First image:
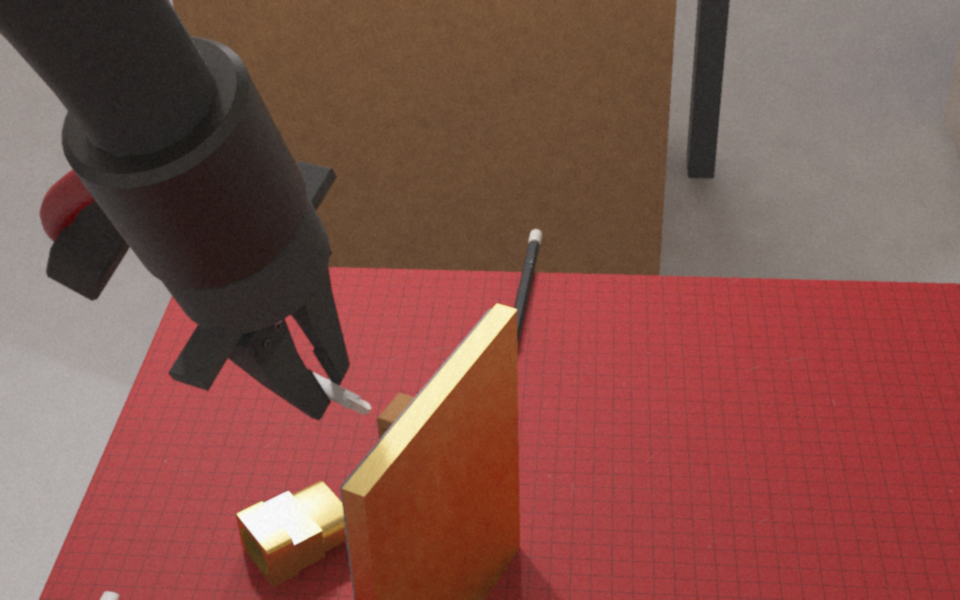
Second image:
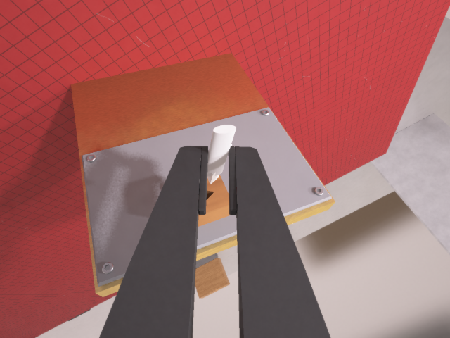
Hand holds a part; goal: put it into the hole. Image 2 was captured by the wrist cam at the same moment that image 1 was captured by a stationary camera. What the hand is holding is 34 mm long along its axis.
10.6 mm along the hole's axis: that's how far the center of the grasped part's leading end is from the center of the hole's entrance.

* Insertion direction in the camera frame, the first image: [0.89, 0.26, -0.39]
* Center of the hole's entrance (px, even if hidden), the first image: [390, 420]
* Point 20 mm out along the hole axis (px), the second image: [207, 169]
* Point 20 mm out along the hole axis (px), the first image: [348, 406]
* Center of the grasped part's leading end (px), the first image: [369, 410]
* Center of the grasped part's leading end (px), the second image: [210, 182]

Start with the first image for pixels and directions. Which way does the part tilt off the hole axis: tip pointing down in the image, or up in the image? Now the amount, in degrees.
Down, 8°

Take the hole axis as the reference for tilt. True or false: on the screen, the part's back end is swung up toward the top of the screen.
True

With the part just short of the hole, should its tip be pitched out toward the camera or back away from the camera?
Back away from the camera

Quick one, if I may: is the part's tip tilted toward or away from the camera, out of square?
Toward
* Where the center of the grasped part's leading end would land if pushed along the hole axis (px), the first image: [391, 417]

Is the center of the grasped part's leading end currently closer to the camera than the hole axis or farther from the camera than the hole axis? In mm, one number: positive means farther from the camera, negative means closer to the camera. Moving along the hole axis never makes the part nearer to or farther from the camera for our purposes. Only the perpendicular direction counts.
0.5

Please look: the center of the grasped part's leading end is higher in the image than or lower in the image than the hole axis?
Higher

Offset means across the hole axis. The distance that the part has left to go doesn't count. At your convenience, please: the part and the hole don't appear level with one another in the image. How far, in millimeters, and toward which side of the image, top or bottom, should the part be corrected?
Toward the bottom, 1.3 mm
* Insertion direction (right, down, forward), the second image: [-0.04, 0.56, 0.82]
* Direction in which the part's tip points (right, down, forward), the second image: [-0.18, 0.55, 0.81]
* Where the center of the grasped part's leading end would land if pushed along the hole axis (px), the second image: [210, 193]
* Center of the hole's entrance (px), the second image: [207, 193]

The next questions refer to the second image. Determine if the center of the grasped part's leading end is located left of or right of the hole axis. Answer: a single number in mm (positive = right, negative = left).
1.4

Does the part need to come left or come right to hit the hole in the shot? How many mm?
Left, 1.4 mm

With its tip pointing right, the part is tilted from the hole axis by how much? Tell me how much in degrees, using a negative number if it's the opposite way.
-8
